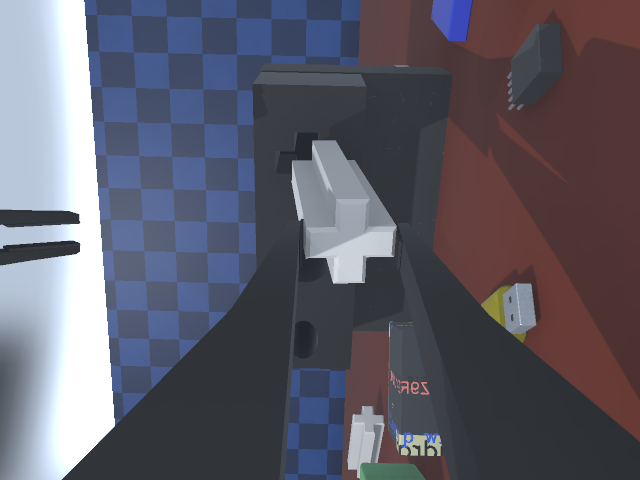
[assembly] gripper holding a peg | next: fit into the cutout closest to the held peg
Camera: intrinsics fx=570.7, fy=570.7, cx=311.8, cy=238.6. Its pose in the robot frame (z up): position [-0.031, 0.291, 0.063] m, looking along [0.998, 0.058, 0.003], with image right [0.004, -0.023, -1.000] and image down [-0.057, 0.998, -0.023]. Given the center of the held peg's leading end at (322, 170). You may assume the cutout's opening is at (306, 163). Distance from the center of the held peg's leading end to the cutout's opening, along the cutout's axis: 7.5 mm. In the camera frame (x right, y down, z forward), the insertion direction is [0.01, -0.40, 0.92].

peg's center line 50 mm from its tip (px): (337, 208)
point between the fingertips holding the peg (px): (348, 232)
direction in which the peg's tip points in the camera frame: [-0.08, -0.37, 0.93]
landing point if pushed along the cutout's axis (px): (322, 165)
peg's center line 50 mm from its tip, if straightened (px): (323, 213)
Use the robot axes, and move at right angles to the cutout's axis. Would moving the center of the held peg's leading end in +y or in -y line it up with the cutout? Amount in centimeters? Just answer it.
-y, 0.09 cm
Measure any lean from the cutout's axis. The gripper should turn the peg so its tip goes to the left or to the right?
So the tip goes to the right.
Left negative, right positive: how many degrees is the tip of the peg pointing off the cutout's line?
-5°
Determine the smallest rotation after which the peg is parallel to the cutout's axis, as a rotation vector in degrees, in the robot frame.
[2, 5, -2]
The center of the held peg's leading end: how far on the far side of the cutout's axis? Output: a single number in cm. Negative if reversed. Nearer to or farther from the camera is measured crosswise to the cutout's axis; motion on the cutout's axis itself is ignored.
0.09
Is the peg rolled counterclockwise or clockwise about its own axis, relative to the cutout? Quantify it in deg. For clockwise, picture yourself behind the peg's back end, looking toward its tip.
0 degrees
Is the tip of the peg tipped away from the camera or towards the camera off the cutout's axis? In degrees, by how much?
away, 2 degrees
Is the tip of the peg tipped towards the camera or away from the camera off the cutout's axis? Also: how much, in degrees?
away, 2 degrees
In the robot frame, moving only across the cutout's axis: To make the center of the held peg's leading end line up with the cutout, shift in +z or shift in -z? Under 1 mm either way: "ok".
+z
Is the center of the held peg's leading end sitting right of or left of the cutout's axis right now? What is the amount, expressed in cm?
right, 0.73 cm
